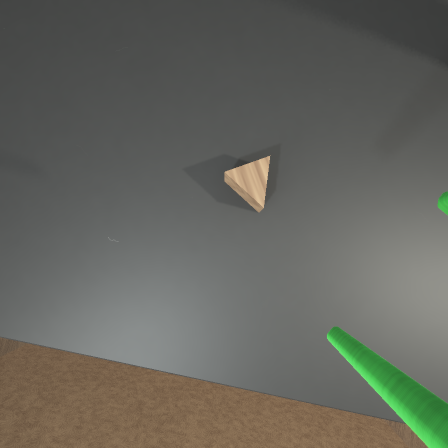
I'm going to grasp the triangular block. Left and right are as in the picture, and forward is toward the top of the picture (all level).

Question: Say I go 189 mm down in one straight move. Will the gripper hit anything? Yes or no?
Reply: No
